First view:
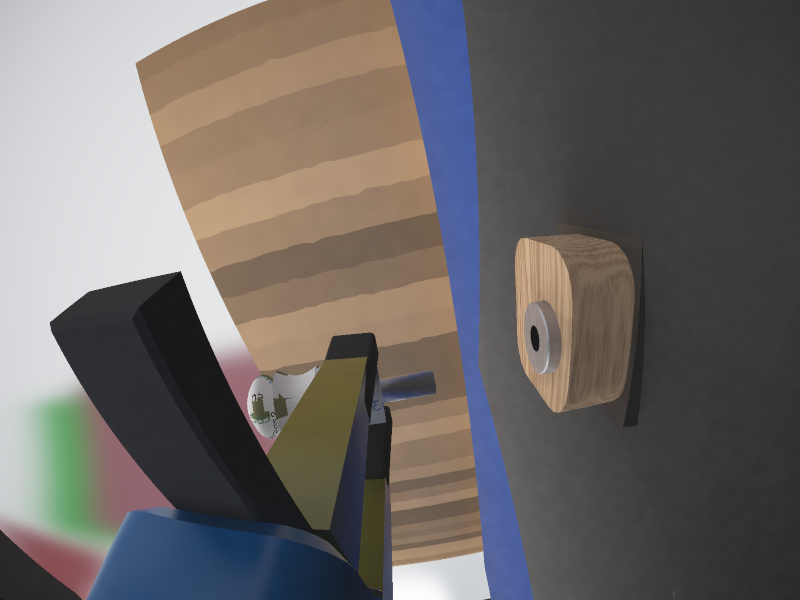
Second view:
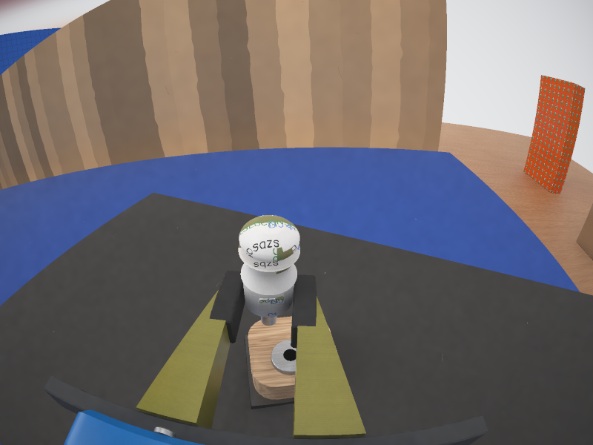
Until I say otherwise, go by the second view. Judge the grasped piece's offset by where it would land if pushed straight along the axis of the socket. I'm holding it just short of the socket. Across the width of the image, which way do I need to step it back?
To the right.

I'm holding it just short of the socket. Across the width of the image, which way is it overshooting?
To the left.

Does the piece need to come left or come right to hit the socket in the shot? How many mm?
Right, 10.7 mm

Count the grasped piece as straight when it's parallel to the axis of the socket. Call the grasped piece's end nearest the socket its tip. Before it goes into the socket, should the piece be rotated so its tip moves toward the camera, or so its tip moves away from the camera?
It should be rotated so its tip moves toward the camera.

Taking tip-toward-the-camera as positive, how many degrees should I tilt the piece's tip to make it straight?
7 degrees

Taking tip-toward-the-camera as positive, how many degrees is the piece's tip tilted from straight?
-7 degrees
